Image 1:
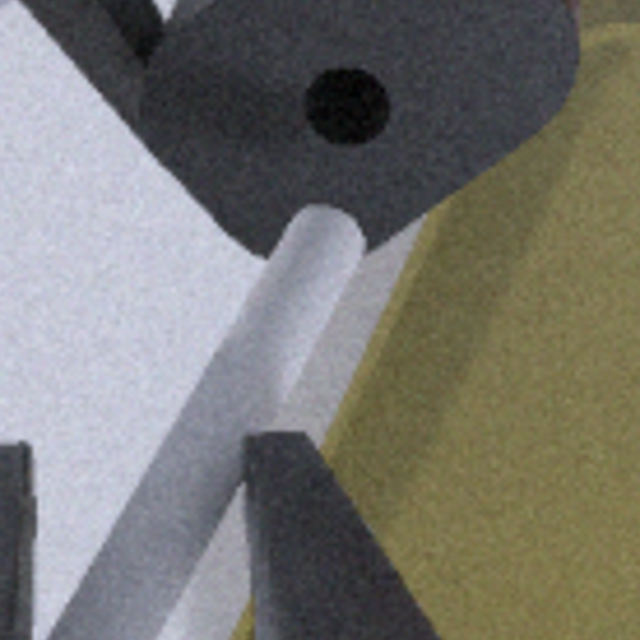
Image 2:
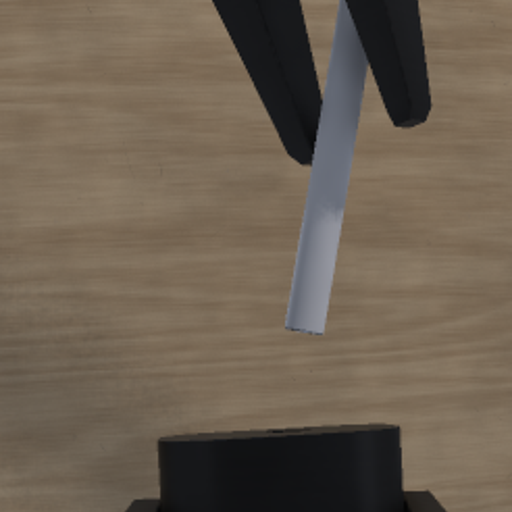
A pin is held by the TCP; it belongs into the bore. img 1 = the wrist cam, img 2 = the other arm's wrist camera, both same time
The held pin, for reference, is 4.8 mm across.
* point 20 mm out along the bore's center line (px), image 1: (317, 244)
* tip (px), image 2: (303, 332)
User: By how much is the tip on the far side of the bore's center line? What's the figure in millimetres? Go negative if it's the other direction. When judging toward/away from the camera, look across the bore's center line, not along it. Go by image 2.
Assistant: 3
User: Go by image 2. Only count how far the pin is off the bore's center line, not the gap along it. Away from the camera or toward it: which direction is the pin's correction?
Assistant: Toward the camera.
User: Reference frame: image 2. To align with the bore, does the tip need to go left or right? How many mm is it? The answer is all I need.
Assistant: 2 mm left
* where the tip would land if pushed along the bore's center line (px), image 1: (343, 156)
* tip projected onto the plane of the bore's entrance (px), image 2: (309, 428)
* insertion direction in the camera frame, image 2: [0.06, 1.00, 0.01]
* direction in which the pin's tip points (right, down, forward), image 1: [0.39, -0.54, 0.75]
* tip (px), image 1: (327, 237)
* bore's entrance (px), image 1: (347, 106)
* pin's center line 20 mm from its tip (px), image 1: (222, 425)
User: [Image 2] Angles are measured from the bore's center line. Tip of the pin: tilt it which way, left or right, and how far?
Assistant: 13° to the right
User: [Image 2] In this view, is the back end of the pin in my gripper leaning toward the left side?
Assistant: No
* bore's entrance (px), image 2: (290, 430)
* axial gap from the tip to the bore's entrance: 12 mm
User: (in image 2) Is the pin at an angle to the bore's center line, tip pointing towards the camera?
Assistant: no
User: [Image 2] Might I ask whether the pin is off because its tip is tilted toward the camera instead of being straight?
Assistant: No
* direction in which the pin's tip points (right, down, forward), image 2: [-0.17, 0.98, 0.05]
